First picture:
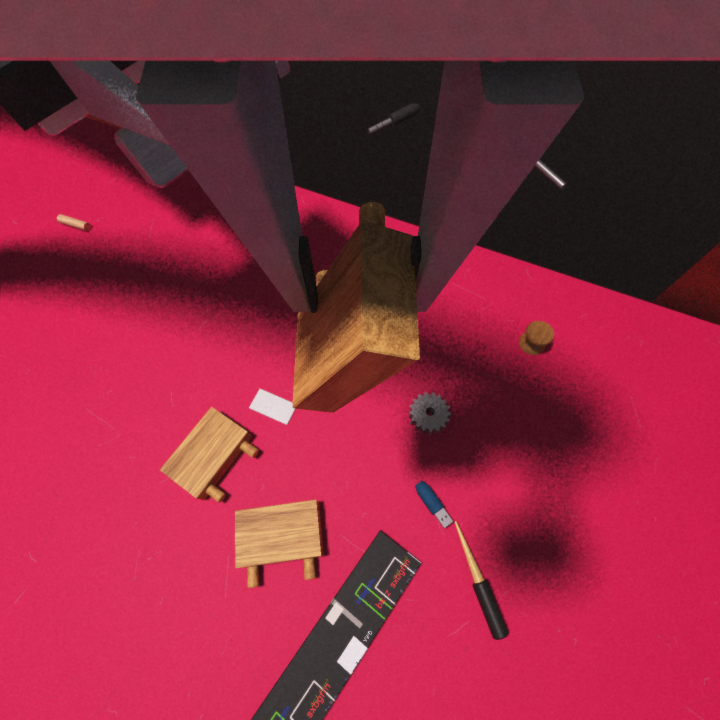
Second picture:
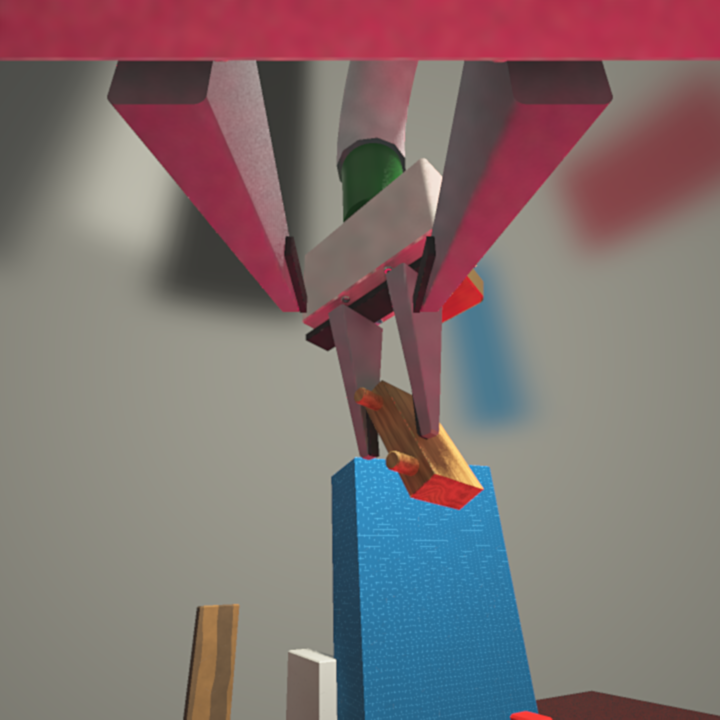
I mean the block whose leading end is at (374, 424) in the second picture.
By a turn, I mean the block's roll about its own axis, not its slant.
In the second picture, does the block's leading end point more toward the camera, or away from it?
Toward
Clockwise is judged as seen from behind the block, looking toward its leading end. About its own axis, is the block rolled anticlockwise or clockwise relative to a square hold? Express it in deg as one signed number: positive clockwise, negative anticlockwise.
+24.4
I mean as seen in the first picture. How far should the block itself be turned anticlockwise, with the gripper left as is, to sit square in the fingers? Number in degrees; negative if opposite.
+24.4
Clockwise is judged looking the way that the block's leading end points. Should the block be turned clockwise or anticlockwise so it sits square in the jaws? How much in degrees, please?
24.4° anticlockwise
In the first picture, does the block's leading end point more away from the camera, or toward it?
Away
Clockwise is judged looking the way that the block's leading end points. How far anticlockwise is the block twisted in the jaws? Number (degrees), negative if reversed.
-24.4
